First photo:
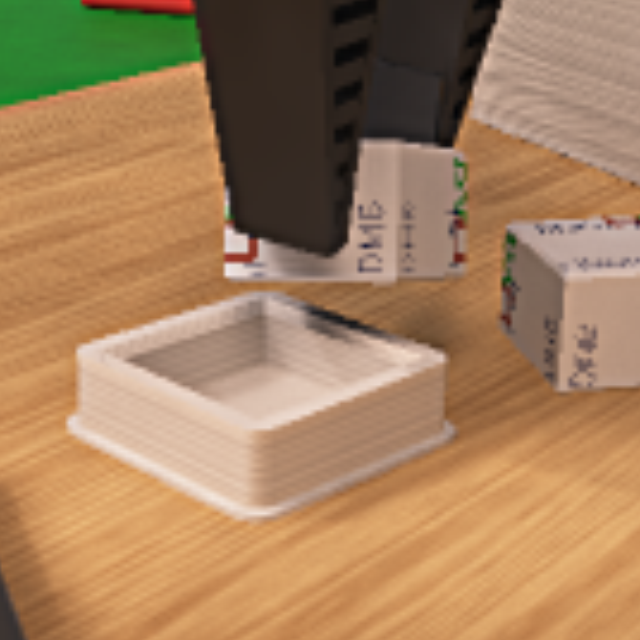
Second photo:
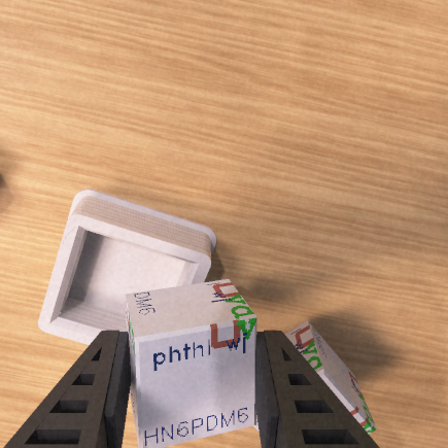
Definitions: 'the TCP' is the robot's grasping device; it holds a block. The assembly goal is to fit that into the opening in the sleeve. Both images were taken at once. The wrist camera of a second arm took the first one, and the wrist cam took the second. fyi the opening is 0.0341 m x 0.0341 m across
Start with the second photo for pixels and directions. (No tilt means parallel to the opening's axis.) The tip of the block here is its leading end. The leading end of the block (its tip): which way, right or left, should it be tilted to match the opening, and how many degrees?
Right, 14°
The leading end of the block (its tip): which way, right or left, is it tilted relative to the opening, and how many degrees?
Left, 14°
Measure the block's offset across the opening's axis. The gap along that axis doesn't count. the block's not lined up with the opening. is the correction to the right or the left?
to the left
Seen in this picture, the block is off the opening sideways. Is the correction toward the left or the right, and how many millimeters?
Toward the left, 19 mm
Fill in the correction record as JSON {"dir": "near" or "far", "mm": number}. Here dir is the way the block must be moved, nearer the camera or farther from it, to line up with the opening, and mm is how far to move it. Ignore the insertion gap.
{"dir": "near", "mm": 4}
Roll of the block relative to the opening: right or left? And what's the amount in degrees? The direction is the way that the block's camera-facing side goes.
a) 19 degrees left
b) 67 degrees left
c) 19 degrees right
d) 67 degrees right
a
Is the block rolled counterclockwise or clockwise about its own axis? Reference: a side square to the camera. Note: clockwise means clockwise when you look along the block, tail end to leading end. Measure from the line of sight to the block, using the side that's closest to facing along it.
Clockwise
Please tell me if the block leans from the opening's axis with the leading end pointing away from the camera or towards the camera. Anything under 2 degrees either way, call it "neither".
Away
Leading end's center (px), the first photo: x=347, y=280
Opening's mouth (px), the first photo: x=261, y=353
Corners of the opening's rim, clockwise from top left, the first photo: x=116, y=350, x=264, y=302, x=407, y=356, x=258, y=413
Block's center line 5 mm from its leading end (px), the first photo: x=347, y=251
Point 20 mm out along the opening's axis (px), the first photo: x=263, y=238
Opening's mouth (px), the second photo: x=121, y=294
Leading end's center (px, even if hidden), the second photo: x=179, y=333
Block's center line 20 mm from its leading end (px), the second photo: x=196, y=378
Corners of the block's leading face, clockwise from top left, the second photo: x=127, y=295, x=225, y=280, x=225, y=368, x=132, y=387
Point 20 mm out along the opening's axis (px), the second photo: x=108, y=342
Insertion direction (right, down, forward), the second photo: [0.02, -0.30, 0.95]
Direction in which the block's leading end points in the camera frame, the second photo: [-0.26, -0.14, 0.96]
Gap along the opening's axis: 8 mm
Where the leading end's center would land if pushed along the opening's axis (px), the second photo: x=180, y=314
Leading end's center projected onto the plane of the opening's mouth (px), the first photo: x=346, y=325
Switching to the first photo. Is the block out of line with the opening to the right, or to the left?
right
